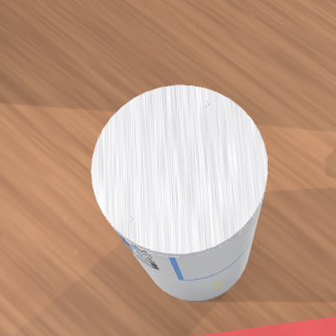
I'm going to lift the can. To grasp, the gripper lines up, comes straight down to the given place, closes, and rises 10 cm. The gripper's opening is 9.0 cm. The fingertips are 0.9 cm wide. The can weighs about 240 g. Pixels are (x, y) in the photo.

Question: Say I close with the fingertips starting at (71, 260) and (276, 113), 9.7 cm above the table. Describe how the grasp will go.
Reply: It's held firmly, and lifts cleanly.
